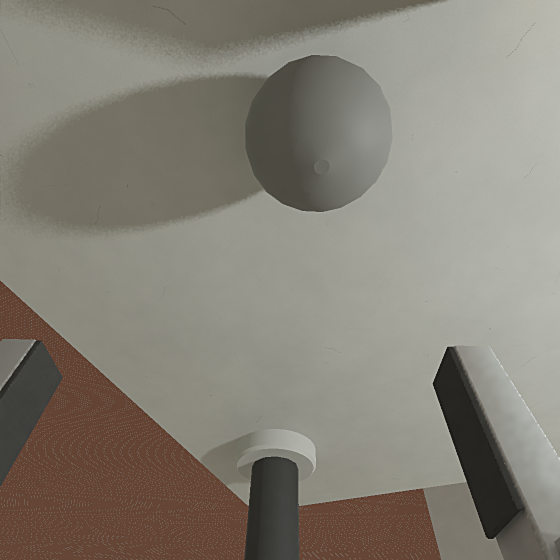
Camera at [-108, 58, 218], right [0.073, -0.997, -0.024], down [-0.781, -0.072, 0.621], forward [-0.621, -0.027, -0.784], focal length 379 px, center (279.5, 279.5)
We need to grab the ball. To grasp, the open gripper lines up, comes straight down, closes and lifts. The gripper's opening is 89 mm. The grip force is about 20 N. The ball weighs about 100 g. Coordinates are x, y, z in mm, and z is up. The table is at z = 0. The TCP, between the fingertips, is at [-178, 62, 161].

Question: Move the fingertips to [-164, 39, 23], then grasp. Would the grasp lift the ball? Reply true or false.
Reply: true
